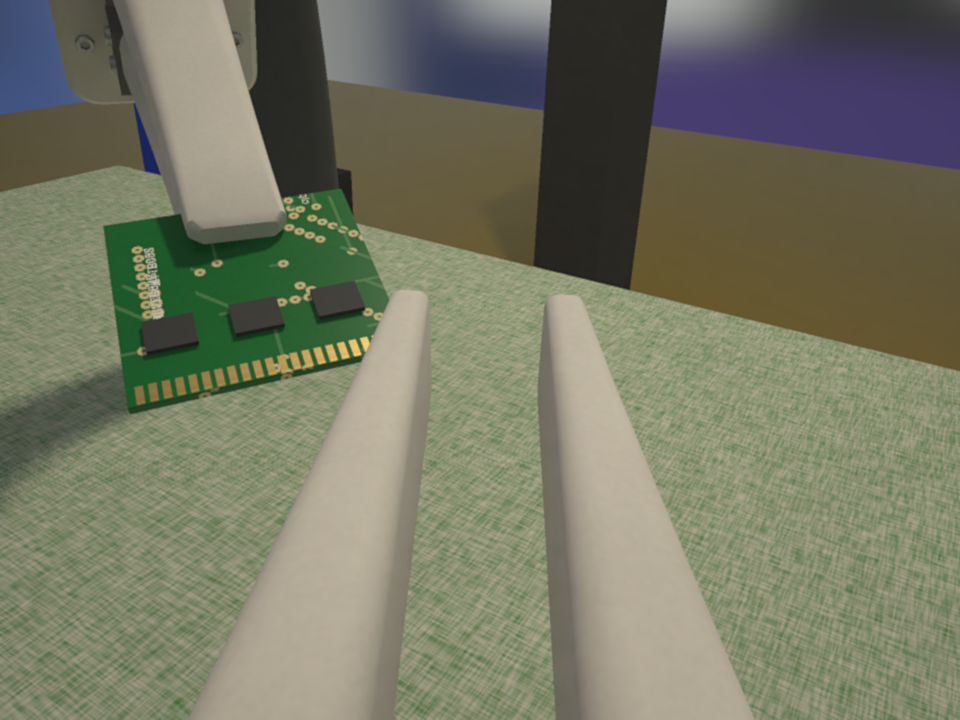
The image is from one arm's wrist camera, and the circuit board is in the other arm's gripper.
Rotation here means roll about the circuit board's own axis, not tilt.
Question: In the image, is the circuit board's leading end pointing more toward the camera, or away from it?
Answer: Toward

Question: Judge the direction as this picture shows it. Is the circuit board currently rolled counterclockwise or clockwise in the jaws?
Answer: Counterclockwise

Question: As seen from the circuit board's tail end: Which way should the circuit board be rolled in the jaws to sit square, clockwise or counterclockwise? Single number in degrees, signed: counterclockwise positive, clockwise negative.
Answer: 4.8
